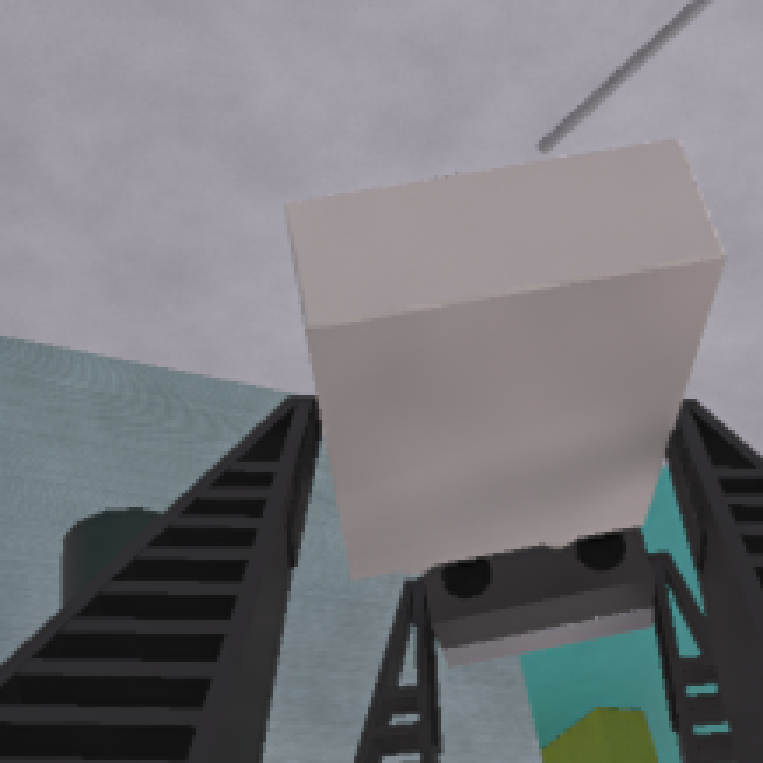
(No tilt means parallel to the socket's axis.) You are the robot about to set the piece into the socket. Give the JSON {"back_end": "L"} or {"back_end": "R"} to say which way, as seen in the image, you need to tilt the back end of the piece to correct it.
{"back_end": "L"}
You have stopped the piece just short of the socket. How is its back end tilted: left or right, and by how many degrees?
Right, 7°
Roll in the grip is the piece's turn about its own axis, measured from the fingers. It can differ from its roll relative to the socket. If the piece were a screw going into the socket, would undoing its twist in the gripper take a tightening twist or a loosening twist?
It would take a tightening twist of 12 degrees.
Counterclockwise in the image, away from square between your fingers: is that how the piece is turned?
Yes
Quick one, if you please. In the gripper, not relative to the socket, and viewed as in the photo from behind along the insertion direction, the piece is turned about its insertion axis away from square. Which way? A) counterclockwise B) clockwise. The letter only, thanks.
A
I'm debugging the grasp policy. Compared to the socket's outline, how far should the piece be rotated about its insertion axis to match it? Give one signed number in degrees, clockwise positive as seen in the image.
2°
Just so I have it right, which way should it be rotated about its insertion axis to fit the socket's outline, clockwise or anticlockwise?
Clockwise
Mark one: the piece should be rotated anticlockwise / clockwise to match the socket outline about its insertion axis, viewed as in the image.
clockwise
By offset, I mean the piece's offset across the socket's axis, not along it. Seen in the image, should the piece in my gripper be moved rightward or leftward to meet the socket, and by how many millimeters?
Rightward, 7 mm
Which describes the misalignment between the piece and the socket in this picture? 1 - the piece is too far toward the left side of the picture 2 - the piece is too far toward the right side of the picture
1
